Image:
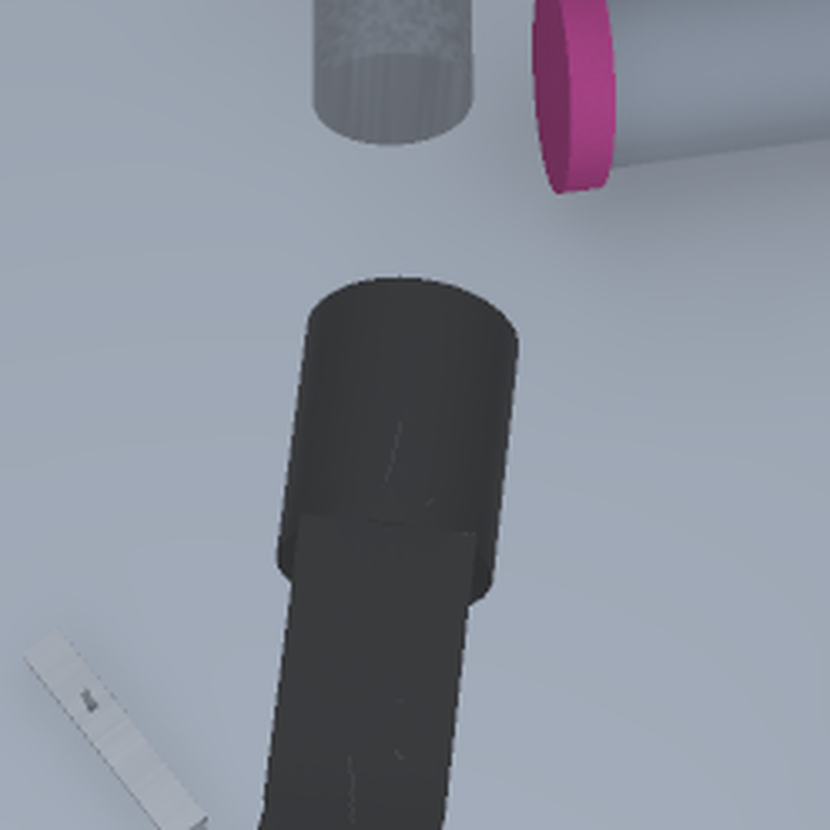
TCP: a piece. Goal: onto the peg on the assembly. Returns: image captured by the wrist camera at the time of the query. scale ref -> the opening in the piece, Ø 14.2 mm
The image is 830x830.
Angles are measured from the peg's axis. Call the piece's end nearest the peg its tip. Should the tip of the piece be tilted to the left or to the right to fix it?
The tip should be tilted to the left.
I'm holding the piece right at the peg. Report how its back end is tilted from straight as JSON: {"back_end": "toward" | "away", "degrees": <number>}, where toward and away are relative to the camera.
{"back_end": "toward", "degrees": 5}
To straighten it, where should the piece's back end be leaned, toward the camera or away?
It should be leaned away from the camera.
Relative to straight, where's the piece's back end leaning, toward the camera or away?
It's leaning toward the camera.
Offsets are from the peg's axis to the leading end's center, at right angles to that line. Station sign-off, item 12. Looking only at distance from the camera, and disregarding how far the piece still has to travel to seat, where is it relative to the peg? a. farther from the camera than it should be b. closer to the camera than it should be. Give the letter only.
a
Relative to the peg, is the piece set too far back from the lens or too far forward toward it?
Too far back from the lens, 2 mm.
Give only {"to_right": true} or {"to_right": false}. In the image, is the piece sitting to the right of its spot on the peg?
{"to_right": true}
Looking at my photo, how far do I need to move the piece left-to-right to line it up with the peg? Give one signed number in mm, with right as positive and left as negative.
-2 mm
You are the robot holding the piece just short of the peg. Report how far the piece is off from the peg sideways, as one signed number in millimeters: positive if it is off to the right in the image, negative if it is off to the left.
+2 mm
